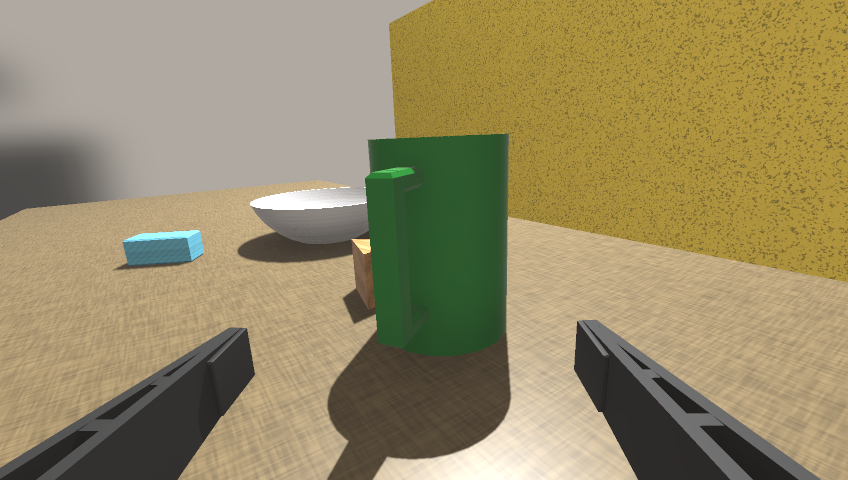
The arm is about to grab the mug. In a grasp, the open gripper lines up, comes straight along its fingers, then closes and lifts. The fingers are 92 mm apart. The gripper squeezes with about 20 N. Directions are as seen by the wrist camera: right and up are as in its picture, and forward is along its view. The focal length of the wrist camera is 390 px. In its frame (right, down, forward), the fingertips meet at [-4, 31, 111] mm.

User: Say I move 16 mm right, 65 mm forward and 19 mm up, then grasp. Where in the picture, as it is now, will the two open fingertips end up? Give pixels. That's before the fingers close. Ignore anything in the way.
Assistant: [349, 269] and [554, 264]

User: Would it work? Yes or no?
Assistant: Yes

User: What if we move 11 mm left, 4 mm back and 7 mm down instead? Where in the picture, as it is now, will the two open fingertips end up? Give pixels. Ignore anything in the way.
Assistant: [205, 381] and [539, 376]

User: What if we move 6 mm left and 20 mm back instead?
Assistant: [187, 375] and [580, 369]

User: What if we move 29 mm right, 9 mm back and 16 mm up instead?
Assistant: [346, 300] and [704, 291]

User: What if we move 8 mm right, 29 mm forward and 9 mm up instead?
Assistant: [307, 302] and [565, 296]

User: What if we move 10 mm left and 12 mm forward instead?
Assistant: [236, 340] and [527, 334]

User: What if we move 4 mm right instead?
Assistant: [266, 351] and [590, 345]
